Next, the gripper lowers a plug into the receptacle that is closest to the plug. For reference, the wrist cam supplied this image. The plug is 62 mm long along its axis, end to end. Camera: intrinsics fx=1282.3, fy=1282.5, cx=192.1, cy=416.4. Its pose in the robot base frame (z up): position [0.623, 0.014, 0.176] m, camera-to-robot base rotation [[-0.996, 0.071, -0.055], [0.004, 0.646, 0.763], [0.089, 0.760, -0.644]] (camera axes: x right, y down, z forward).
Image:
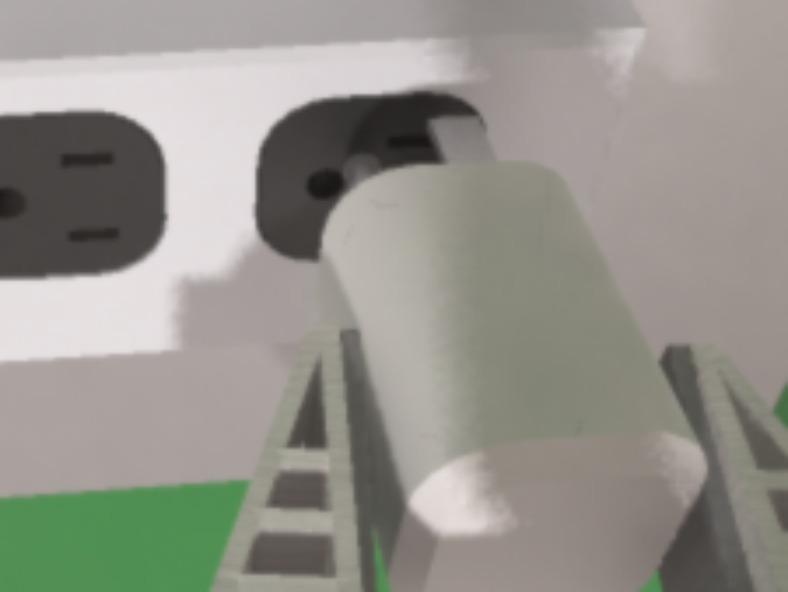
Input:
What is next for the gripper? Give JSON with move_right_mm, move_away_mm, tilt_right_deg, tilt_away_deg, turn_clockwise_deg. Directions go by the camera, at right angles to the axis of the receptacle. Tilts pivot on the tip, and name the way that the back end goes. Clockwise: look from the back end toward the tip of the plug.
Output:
{"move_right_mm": -5.1, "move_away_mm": 3.1, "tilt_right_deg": -2, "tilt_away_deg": 1, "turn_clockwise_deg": -2}
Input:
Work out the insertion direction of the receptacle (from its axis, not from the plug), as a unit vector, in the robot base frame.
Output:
[0.00, 0.00, -1.00]
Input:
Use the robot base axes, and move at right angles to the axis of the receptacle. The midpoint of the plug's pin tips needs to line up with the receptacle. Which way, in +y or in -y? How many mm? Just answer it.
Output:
4.5 mm +y
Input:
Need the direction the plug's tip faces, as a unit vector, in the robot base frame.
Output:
[0.03, 0.02, -1.00]
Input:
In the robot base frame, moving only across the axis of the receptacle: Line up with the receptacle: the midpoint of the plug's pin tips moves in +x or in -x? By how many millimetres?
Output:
3.8 mm +x
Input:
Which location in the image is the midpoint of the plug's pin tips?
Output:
x=404, y=163
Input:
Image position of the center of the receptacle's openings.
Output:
x=368, y=182
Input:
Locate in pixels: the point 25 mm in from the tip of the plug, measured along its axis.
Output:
x=454, y=294
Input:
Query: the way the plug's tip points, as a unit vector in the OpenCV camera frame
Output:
[-0.12, -0.74, 0.66]
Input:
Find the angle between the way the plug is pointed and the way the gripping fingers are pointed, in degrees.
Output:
9.5
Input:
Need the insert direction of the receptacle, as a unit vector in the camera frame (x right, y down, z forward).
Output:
[-0.09, -0.76, 0.64]
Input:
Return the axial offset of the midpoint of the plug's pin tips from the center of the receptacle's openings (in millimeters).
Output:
2.2
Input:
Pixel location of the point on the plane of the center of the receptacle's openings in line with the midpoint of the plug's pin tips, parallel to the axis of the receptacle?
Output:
x=401, y=152
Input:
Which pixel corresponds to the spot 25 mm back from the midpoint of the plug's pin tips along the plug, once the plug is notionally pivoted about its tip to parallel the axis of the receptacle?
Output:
x=446, y=298
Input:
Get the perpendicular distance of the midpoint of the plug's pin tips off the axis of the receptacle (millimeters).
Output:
5.9
